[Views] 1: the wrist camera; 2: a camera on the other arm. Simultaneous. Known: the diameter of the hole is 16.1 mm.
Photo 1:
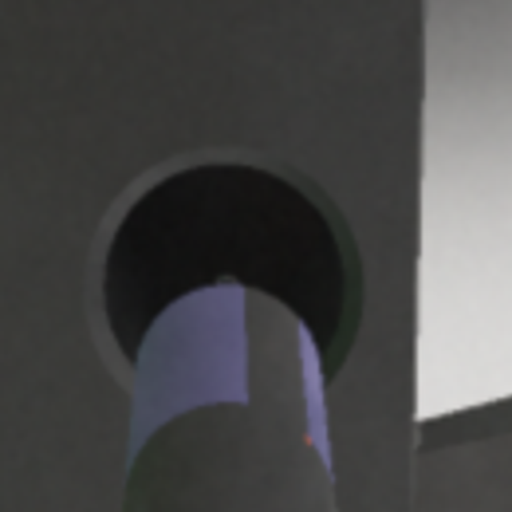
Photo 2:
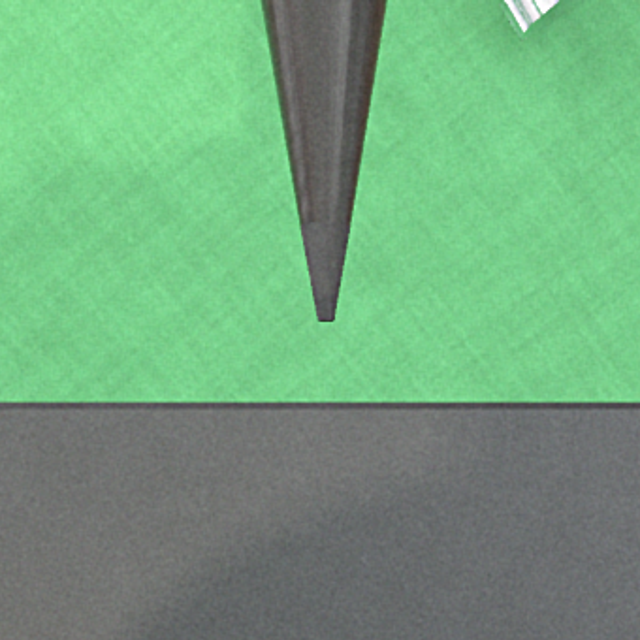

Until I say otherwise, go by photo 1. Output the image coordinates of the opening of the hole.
(224, 293)

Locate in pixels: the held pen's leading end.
(226, 283)

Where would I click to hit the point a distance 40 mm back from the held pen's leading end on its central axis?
(228, 471)

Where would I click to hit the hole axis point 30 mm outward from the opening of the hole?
(225, 423)

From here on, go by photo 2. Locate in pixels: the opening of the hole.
(294, 416)

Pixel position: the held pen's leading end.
(325, 320)

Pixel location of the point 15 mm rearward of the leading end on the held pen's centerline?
(324, 67)

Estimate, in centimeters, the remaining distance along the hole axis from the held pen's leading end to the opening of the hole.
0.58 cm

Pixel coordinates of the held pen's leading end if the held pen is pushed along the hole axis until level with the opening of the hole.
(326, 416)

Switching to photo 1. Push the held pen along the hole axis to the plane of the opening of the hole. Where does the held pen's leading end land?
(226, 262)

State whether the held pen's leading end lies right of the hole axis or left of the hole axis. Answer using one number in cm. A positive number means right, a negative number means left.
0.02

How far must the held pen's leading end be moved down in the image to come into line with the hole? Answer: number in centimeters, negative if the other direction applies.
0.20

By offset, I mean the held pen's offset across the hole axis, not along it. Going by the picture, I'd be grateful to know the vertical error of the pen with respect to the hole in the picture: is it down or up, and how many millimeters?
Up, 2.0 mm

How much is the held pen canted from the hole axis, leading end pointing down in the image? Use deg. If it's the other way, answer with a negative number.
0
